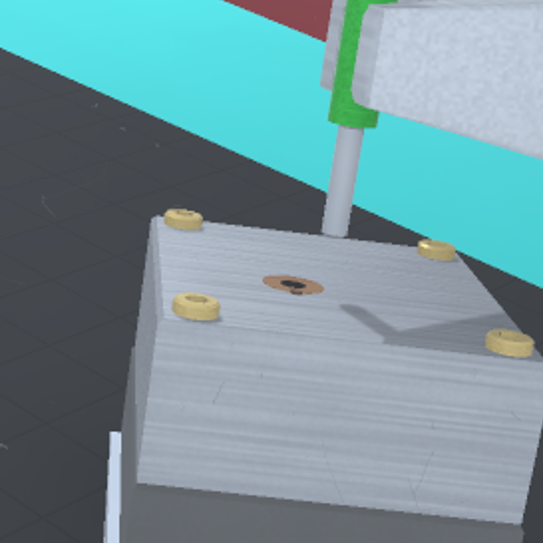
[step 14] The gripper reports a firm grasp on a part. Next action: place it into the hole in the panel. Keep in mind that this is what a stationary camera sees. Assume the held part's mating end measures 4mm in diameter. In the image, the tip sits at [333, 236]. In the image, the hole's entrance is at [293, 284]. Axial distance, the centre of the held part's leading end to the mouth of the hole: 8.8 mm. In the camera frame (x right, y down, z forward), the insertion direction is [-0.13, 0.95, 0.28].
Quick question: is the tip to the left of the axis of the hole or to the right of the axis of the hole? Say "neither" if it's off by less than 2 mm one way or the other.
right
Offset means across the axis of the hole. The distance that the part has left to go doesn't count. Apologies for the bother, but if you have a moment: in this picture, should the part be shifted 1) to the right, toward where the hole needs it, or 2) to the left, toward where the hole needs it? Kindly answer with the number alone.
2
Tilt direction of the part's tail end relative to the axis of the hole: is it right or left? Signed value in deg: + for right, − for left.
0
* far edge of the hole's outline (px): [293, 281]
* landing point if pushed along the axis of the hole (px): [324, 290]
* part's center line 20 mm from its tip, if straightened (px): [354, 110]
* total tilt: 0°
